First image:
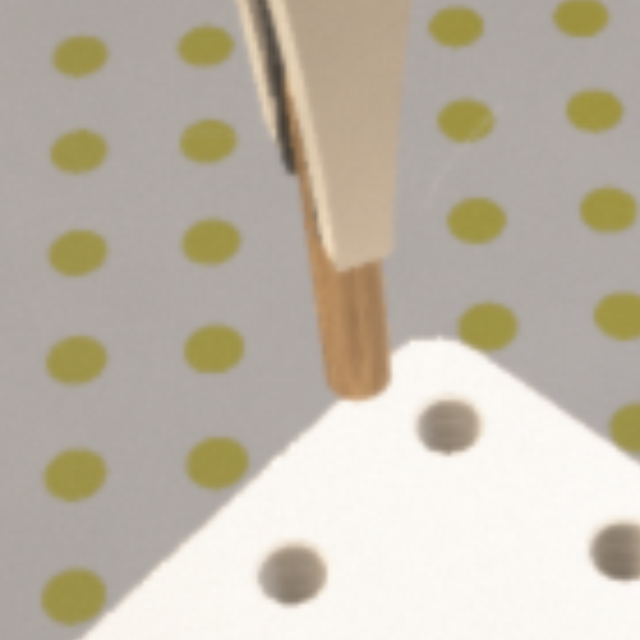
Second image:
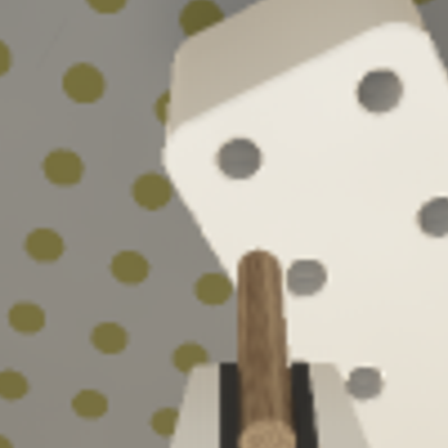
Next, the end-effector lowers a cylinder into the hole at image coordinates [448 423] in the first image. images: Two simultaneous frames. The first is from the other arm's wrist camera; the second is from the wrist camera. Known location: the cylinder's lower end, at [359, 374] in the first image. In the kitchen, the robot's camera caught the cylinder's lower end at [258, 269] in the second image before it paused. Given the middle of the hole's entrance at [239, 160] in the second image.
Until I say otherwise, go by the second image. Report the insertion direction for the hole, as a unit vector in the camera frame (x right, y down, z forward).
[0.00, -0.51, 0.86]

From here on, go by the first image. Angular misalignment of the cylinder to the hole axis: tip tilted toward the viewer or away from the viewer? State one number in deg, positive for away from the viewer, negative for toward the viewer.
0

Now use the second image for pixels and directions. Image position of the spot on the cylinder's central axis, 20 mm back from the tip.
[262, 341]

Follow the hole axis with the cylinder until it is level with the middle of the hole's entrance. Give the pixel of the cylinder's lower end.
[255, 216]

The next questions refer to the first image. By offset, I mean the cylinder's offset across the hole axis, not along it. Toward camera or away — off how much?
5 mm toward the camera.

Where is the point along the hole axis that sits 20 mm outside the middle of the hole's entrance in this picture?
[441, 308]

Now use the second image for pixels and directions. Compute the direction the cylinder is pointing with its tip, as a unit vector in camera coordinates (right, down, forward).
[0.00, -0.51, 0.86]

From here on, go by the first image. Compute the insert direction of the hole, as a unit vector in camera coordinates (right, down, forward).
[0.03, 0.53, 0.85]

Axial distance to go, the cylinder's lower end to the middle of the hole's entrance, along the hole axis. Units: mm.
18 mm

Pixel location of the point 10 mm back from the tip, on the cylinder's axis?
[351, 312]

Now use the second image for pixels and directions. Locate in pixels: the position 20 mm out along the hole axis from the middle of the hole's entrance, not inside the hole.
[241, 217]

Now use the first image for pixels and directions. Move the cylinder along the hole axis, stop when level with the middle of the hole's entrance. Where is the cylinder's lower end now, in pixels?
[370, 472]

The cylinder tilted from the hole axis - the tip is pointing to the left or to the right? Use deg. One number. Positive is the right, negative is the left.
0

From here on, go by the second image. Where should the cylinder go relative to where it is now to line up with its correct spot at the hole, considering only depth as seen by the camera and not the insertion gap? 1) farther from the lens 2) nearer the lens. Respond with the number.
2
